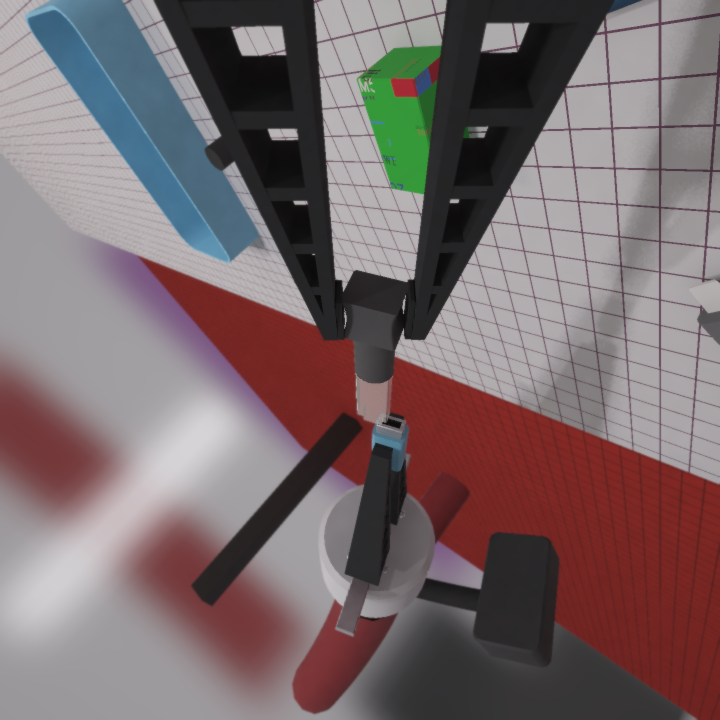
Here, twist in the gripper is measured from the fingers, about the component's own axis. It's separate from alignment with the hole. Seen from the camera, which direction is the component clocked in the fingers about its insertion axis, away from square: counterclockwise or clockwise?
clockwise
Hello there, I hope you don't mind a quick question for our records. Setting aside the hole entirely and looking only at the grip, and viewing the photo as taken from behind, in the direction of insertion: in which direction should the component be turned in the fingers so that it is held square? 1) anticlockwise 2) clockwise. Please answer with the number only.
1
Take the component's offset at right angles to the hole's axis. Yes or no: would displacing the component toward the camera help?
No
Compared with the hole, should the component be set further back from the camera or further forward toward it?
Further back
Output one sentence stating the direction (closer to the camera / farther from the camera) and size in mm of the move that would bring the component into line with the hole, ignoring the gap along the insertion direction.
Move it 2 mm farther from the camera.
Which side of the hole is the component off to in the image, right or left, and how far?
Left, 7 mm
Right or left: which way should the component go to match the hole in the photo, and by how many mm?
Right, 7 mm
